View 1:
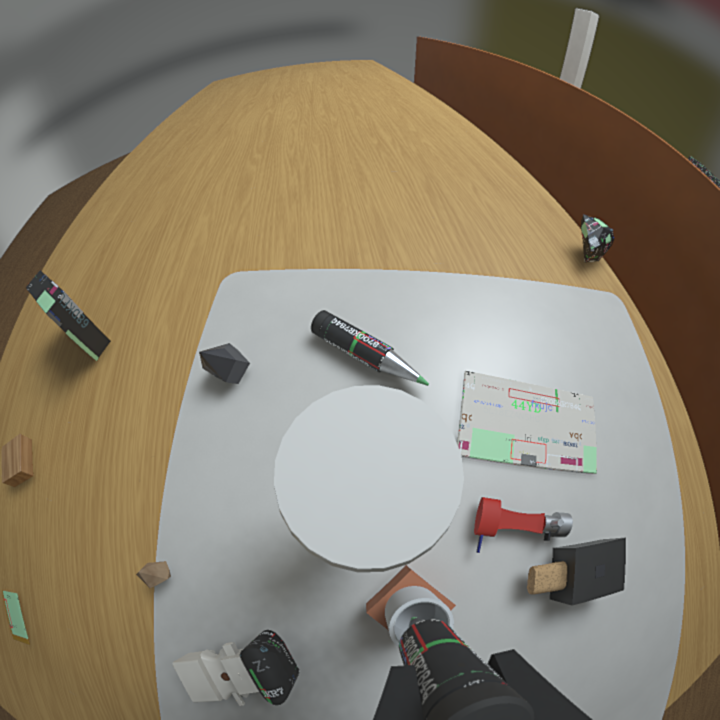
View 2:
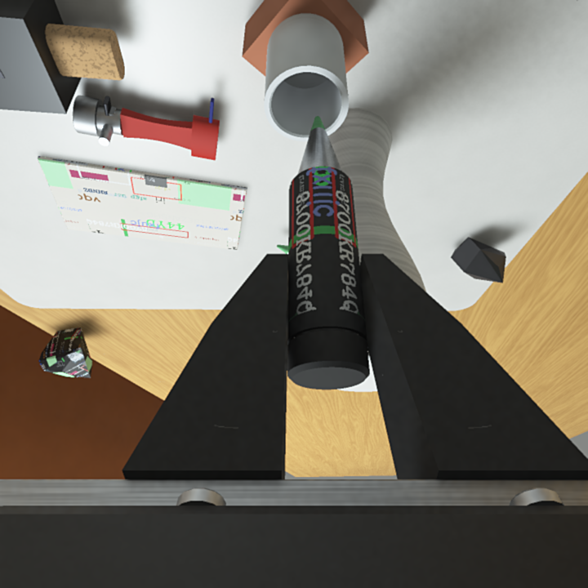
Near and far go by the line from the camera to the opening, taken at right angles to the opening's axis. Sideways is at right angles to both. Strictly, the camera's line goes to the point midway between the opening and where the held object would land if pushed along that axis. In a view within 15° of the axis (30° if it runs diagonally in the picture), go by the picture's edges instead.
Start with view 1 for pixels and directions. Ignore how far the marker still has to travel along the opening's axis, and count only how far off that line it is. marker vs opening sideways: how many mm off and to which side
1.5 mm, left
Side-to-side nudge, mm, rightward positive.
1.5 mm
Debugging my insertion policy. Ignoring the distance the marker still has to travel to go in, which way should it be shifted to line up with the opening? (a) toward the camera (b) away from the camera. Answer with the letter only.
b
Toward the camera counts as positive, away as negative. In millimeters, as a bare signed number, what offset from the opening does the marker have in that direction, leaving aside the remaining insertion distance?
5.2
